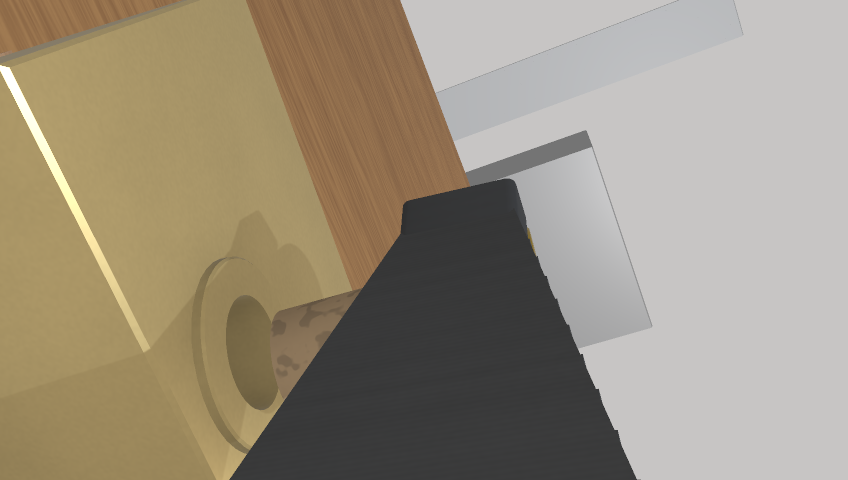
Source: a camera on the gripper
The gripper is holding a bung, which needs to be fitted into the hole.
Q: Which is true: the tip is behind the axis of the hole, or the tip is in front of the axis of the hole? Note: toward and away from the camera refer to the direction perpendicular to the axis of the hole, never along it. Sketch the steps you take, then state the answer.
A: Tip at [292, 362], hole at [254, 351]
Gap along the axis ≈ 6.7 mm
Pushed straight in, it lands at [252, 371]
Its miss has a component of 5.9 px toward the viewer
Scale that way ≈ 2.91 px/mm
Offset = 5.9 / 2.91 = 2.0 mm
Final answer: In front
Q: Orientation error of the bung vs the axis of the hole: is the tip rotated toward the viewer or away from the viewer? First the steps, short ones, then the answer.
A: If it were straight, the bung would be seen about 67° from end-on
It's seen about 70° from end-on
Its back end leans 70 - 67 = 3° away from the viewer, so its tip points toward the viewer
Final answer: Toward
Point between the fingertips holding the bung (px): [494, 292]
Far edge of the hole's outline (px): [278, 347]
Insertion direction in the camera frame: [-0.96, 0.22, 0.19]
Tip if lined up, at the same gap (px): [294, 343]
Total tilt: 3°
